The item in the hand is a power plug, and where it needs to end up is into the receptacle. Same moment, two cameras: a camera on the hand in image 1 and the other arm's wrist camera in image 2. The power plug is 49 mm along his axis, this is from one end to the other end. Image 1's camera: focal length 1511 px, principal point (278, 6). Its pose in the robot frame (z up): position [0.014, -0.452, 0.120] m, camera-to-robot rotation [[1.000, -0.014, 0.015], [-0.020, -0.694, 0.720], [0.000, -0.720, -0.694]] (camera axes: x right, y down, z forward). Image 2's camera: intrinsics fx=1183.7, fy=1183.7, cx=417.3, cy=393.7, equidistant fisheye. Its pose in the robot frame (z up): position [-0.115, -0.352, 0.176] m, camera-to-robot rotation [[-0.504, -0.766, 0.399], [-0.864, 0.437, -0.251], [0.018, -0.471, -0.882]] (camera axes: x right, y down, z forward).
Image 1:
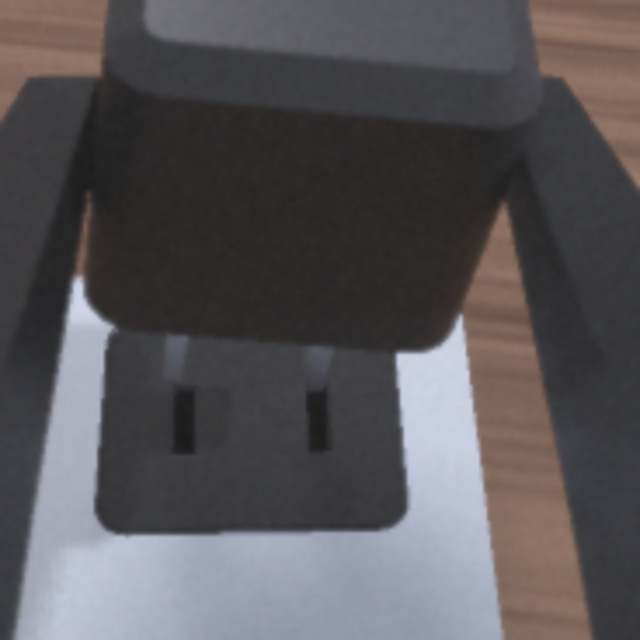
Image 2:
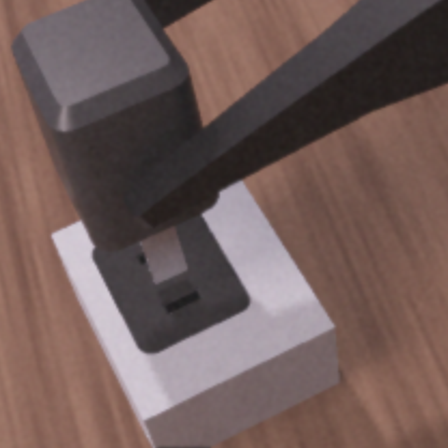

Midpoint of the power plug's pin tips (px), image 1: (242, 357)
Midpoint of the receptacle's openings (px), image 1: (251, 418)
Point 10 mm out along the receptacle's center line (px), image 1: (249, 359)
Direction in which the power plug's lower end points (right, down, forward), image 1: [-0.14, 0.72, 0.68]
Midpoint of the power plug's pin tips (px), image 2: (158, 253)
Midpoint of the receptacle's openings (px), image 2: (169, 276)
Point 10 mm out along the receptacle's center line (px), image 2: (160, 245)
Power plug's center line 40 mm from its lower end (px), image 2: (105, 86)
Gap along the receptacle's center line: 9.0 mm
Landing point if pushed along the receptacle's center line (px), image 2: (166, 280)
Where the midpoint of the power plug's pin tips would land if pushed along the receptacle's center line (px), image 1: (244, 410)
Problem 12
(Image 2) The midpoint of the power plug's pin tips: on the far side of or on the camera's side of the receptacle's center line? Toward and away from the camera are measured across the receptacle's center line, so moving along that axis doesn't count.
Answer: Camera's side
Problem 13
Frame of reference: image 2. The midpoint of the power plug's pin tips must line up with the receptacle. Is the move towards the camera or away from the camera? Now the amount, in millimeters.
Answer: Away, 0.8 mm
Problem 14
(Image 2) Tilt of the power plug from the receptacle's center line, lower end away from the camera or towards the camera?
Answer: Towards
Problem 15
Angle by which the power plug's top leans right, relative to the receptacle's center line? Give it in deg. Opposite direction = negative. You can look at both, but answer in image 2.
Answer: -1
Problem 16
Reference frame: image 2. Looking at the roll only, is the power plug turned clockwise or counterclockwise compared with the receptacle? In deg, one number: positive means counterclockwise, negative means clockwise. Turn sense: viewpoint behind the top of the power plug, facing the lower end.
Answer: -1
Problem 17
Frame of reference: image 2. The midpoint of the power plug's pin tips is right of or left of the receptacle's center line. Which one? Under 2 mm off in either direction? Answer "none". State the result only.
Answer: none
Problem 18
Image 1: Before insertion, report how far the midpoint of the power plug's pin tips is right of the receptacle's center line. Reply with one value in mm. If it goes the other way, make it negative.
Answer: -0.6
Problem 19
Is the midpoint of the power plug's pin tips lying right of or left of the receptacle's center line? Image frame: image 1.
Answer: Left
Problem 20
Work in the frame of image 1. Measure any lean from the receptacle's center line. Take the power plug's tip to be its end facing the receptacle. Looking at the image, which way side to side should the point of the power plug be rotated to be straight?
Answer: Right
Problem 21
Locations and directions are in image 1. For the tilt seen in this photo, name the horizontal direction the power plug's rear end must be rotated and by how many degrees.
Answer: Left, 8°
